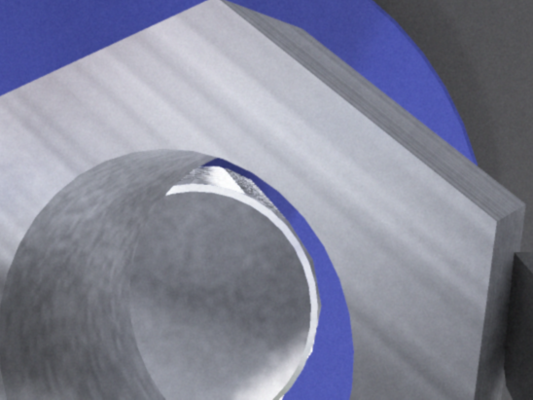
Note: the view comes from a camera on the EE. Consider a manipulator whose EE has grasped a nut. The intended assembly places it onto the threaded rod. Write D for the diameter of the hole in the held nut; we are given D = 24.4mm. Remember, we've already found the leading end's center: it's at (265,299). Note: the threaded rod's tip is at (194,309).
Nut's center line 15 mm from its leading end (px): (196,329)
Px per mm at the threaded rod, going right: 10.8
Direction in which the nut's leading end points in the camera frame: [0.34, 0.11, 0.93]

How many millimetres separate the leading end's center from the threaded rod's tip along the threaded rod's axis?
Hard to tell when looking along the axis: about 3 to 15 mm. A side view would help.
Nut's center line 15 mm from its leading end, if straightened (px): (275,332)
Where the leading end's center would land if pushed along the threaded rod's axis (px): (259,279)

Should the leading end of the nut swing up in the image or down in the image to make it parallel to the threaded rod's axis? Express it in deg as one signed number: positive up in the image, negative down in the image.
0

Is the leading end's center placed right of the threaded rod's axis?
Yes

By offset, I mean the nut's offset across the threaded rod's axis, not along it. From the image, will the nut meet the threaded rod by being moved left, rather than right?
Yes

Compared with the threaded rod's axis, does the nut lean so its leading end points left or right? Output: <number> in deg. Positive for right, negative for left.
21

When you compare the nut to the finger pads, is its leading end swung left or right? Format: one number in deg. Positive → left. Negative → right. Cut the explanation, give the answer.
-21
